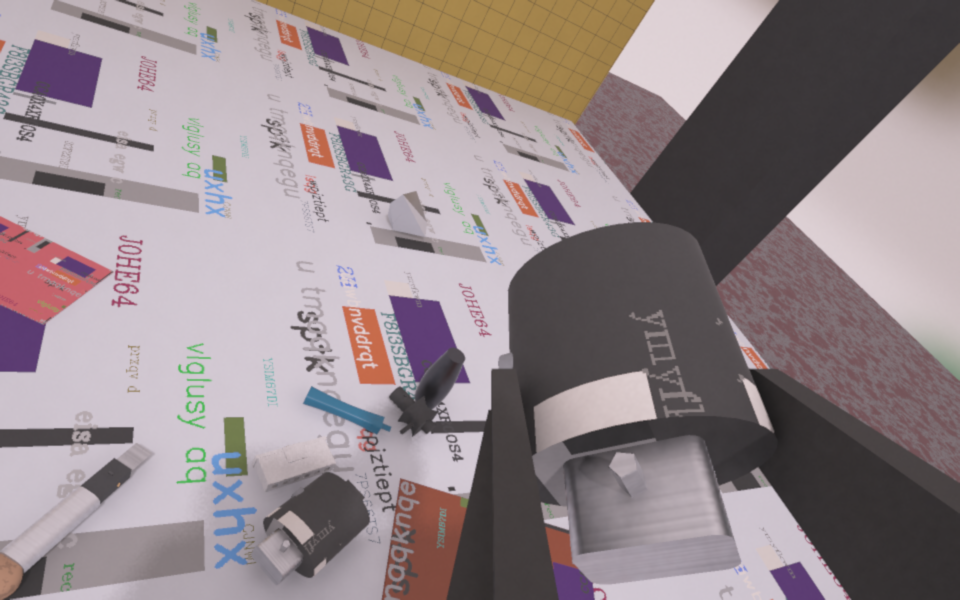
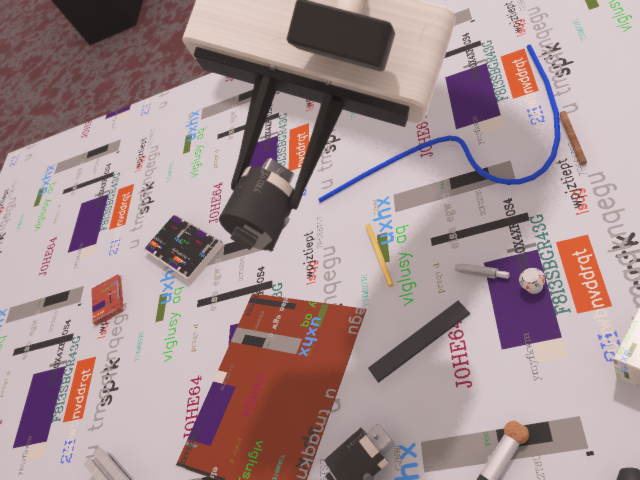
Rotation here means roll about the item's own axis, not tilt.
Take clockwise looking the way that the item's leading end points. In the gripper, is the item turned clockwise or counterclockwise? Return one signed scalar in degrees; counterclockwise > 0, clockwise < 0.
25
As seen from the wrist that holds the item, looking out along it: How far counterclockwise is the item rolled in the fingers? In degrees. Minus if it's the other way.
25
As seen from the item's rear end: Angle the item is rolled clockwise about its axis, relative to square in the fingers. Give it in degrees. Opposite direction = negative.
-25
